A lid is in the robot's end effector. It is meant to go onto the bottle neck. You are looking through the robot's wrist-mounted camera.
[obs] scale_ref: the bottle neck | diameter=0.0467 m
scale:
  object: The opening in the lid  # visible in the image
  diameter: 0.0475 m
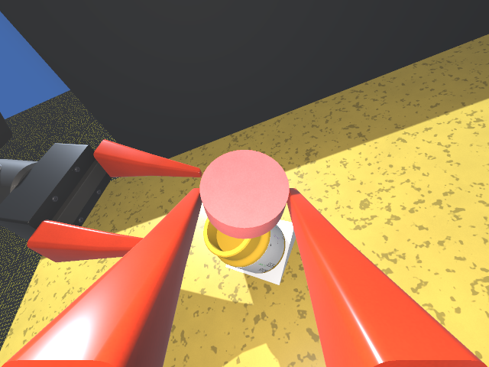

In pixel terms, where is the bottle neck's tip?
[227, 227]

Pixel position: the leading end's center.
[244, 199]

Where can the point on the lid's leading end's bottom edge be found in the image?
[244, 239]

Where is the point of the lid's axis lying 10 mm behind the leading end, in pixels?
[244, 192]

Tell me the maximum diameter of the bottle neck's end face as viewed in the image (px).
56

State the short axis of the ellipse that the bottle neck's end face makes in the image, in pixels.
46

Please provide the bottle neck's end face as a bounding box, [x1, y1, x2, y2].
[203, 201, 252, 255]

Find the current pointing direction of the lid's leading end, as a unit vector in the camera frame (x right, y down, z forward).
[0.00, 0.50, 0.87]

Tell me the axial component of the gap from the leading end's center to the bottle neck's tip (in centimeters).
4.14

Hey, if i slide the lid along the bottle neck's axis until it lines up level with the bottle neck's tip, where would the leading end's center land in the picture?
[267, 218]

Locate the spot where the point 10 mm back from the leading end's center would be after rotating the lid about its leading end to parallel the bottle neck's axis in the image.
[237, 194]

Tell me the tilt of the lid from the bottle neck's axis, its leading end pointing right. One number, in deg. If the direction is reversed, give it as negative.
-25

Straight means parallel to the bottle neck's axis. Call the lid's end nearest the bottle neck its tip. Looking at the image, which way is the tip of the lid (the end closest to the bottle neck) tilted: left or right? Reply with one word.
left

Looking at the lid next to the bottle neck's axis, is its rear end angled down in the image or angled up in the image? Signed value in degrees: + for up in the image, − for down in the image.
4

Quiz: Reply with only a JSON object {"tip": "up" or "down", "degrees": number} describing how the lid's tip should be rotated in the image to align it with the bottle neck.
{"tip": "up", "degrees": 4}

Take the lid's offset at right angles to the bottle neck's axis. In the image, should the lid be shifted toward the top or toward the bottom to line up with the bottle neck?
Toward the bottom

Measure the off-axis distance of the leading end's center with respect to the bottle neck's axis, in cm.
3.45
